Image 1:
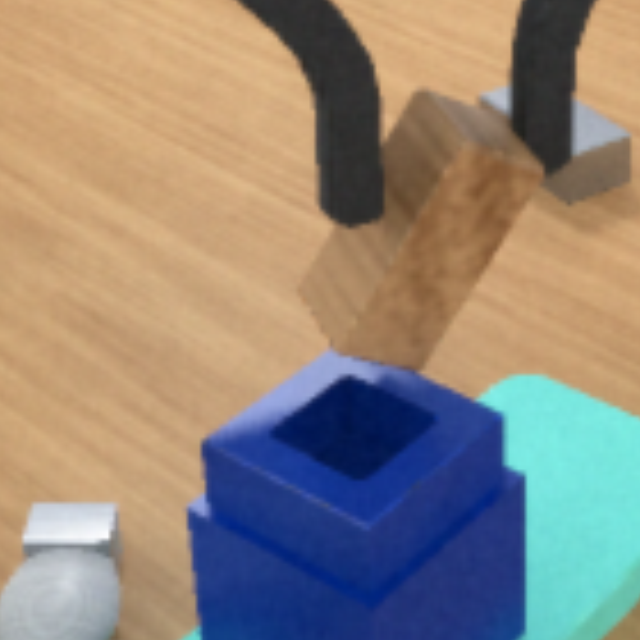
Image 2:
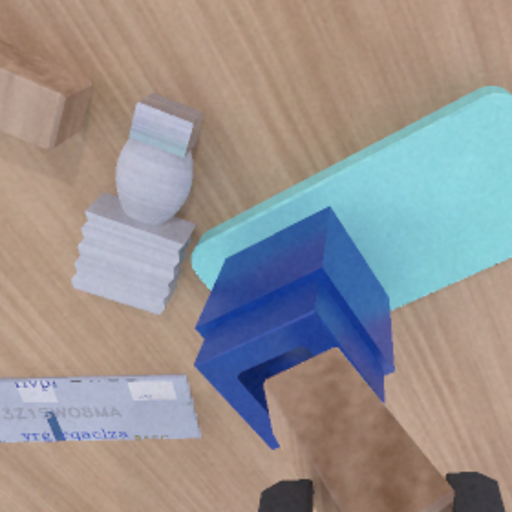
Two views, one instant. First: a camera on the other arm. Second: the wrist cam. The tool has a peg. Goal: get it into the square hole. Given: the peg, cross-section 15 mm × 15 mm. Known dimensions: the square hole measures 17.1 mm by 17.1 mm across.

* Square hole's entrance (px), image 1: (354, 425)
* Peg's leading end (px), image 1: (356, 334)
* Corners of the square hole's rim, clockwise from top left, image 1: (264, 433), (347, 372), (443, 417), (361, 483)
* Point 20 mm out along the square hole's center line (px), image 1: (347, 302)
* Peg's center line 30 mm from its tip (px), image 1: (466, 154)
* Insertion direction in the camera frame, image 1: [0.01, 0.87, 0.49]
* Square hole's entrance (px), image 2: (291, 387)
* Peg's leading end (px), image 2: (303, 387)
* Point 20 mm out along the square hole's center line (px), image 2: (277, 472)
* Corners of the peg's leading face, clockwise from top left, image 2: (266, 379), (331, 348), (335, 395), (275, 427)
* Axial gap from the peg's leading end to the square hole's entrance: 8 mm
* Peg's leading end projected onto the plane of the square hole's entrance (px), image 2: (307, 356)
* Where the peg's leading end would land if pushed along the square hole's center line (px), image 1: (358, 384)
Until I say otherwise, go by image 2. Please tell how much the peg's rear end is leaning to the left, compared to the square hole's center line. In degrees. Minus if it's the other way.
-32
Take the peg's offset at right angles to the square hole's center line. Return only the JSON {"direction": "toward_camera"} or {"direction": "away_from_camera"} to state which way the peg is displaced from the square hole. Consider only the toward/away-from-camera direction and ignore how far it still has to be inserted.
{"direction": "toward_camera"}
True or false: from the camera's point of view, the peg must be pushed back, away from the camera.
True
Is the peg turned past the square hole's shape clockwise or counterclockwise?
clockwise
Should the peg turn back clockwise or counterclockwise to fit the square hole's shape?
counterclockwise
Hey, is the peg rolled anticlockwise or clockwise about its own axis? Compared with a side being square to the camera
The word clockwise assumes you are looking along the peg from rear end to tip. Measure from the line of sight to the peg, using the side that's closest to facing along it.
Clockwise
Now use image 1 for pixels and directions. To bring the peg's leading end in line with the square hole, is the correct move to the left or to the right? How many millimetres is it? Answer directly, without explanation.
Left, 1 mm
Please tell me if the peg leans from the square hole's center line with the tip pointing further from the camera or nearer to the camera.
Nearer
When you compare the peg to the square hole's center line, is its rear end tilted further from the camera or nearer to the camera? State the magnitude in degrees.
Further, 8 degrees
